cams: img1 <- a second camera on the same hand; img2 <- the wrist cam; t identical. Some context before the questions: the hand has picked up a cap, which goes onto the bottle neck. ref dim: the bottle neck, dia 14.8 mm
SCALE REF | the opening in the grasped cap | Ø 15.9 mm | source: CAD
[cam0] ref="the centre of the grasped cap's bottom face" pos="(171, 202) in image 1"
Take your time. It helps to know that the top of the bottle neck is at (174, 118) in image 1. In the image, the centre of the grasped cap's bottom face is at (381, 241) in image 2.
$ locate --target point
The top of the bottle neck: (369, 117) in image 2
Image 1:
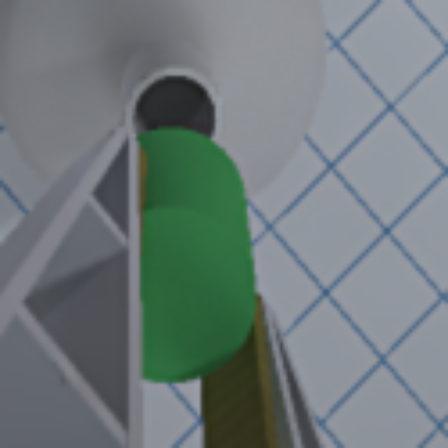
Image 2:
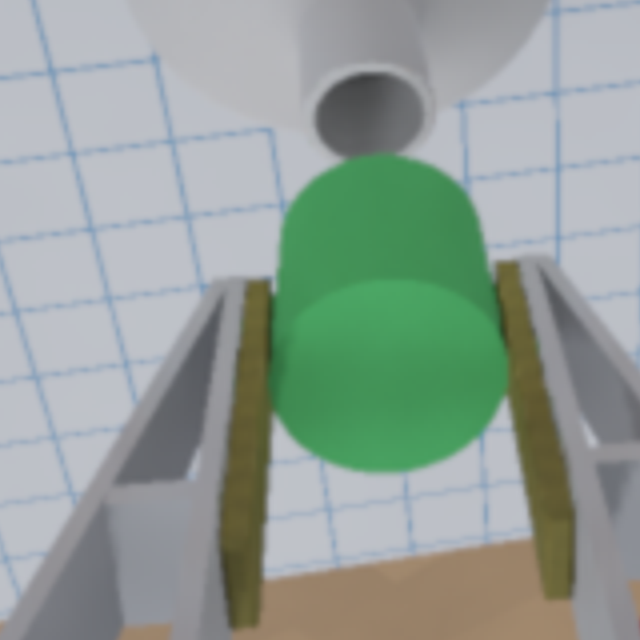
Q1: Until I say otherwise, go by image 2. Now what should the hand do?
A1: Swing the cap's back end 2.5° right and 7.8° away from the camera, pivoting on its leading end. Shift the cap 0.0006 m right and 0.0032 m away from the camera. Then slide it straight on.
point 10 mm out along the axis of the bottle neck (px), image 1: (179, 142)
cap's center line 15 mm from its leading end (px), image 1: (169, 275)
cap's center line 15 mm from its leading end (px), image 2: (387, 350)
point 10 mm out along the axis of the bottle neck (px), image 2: (378, 175)
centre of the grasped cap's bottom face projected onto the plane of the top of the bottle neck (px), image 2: (361, 94)
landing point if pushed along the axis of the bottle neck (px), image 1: (161, 138)
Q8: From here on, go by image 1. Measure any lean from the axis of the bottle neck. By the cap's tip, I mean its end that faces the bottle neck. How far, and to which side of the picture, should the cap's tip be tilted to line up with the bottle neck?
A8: 5.2° to the left
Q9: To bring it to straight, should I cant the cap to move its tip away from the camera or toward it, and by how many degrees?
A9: Tip away from the camera, 6.3°
